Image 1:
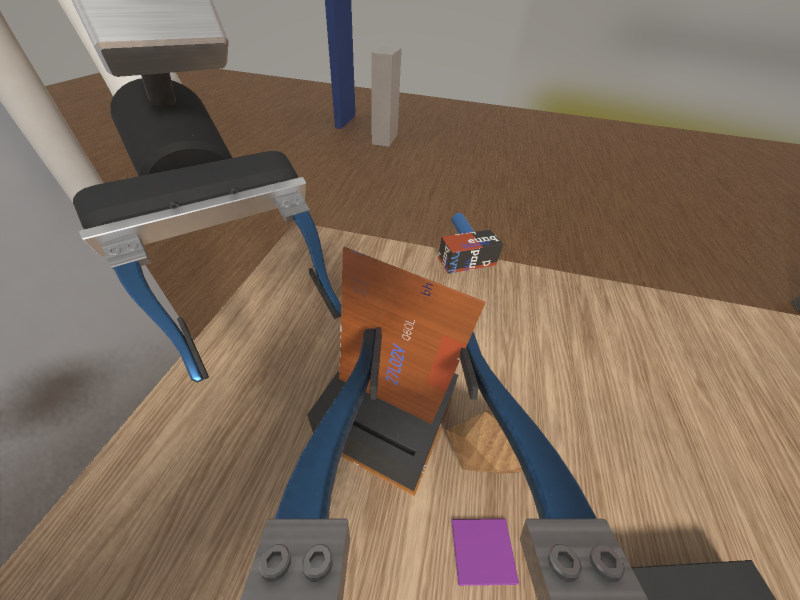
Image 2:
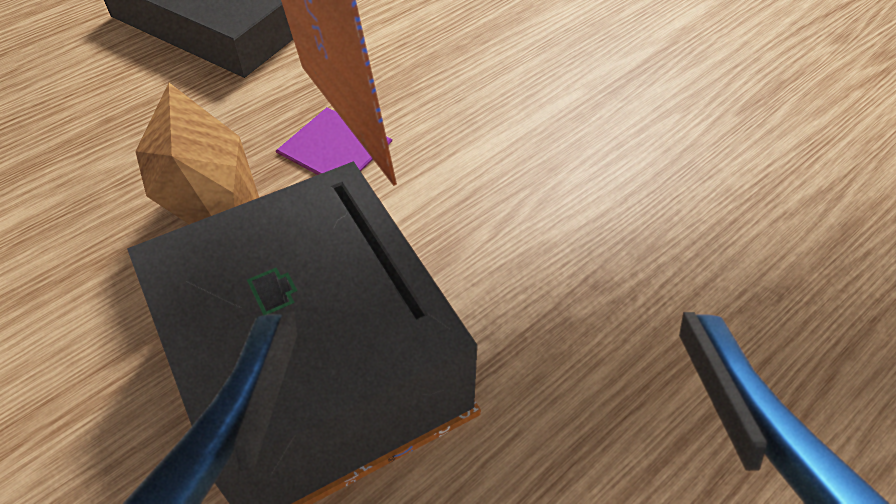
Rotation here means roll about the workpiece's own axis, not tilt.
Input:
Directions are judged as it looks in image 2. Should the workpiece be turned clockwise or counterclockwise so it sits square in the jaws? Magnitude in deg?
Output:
24.0° counterclockwise
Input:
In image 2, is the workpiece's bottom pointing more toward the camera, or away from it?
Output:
away
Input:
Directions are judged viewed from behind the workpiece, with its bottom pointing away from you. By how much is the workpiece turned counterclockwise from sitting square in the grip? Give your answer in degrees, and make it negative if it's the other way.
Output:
-24.0
